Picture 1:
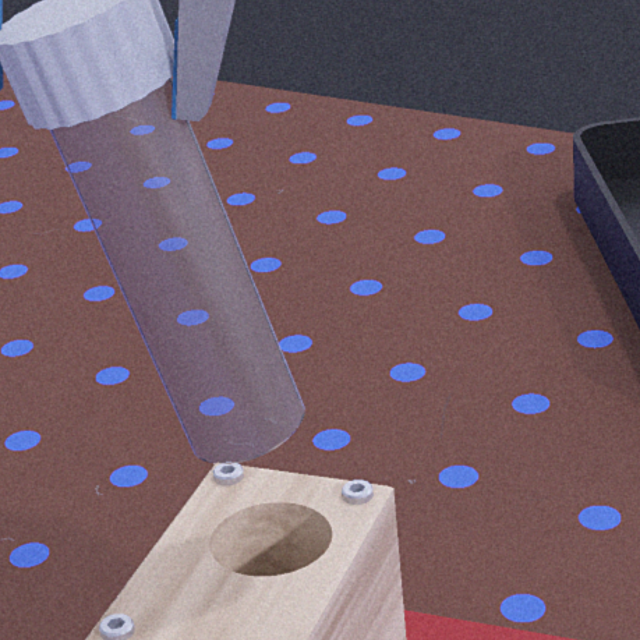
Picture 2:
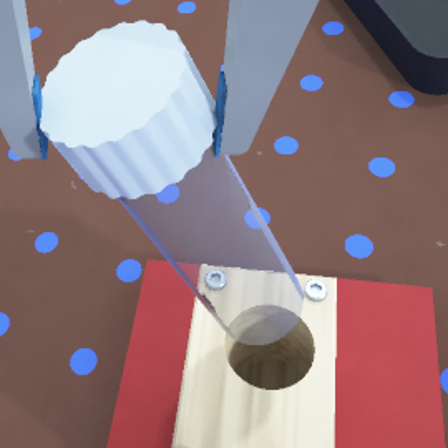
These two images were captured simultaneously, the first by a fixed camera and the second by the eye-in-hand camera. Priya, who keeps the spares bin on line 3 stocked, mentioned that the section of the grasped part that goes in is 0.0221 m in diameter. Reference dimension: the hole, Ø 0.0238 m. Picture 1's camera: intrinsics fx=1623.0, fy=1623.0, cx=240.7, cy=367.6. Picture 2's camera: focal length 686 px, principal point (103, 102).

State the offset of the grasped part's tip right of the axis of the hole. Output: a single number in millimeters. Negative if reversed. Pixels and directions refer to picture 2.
-1.3
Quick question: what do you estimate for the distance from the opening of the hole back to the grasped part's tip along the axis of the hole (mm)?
24.1 mm
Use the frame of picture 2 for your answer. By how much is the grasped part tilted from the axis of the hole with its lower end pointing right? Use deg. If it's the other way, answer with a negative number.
13.9
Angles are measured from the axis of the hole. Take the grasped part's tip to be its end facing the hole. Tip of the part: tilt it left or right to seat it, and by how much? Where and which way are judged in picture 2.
Left by 13.9°
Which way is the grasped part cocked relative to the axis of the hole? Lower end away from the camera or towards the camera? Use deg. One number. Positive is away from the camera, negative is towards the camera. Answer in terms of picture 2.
0.9
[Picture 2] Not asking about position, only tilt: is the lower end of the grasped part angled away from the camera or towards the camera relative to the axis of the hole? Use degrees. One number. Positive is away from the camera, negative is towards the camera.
0.9
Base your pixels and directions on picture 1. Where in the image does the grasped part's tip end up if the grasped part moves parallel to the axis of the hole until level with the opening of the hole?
(264, 537)
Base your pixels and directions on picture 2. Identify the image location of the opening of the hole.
(268, 345)
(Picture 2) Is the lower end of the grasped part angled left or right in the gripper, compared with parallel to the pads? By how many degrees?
right, 23.9 degrees
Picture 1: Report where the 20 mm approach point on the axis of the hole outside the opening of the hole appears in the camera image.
(259, 450)
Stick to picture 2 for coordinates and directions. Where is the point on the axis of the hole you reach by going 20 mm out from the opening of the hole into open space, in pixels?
(265, 310)
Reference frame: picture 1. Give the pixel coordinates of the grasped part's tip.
(250, 432)
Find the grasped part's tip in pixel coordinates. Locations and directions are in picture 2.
(259, 302)
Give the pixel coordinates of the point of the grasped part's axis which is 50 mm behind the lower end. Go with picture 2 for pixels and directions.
(184, 192)
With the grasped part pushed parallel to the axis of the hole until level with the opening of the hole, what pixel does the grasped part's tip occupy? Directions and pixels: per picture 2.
(264, 345)
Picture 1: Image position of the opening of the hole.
(270, 538)
